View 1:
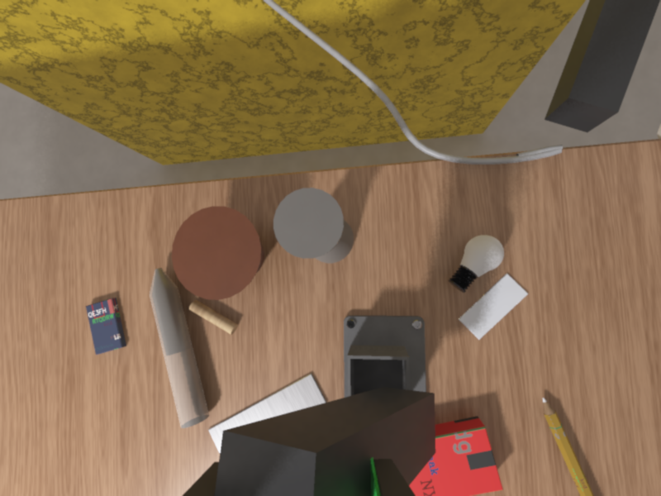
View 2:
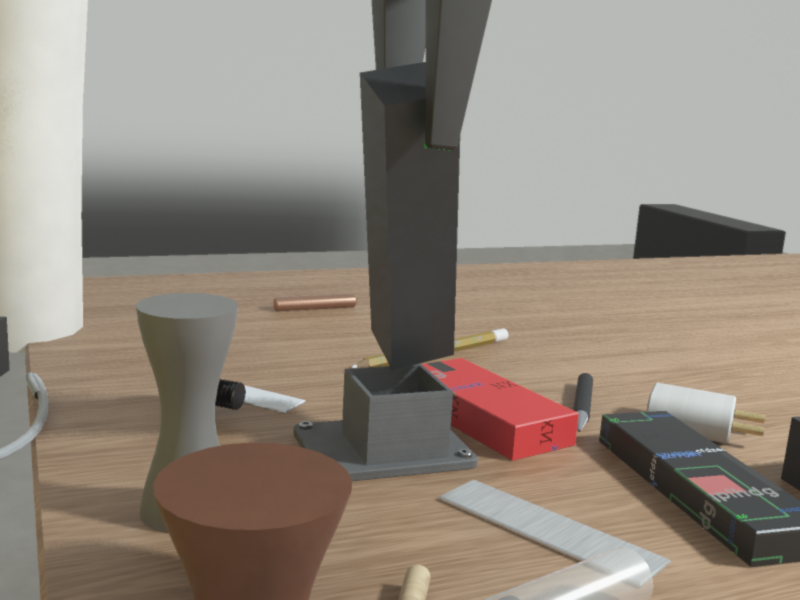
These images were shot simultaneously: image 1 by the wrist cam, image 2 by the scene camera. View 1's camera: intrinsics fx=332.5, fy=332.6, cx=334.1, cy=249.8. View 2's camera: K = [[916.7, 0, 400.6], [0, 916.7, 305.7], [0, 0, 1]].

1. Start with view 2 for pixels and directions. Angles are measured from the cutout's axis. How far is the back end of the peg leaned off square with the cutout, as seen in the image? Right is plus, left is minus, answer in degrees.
-3°
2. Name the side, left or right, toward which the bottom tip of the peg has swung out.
right
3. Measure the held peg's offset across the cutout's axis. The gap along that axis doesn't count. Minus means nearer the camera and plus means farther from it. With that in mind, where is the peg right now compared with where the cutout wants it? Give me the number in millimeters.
+20 mm
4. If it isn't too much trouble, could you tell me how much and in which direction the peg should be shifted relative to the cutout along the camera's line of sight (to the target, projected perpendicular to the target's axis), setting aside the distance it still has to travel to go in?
20 mm toward the camera
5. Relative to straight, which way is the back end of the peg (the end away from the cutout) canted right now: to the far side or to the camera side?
Camera side
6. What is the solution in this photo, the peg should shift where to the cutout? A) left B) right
A
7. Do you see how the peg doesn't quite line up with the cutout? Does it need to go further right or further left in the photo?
It needs to go further left.
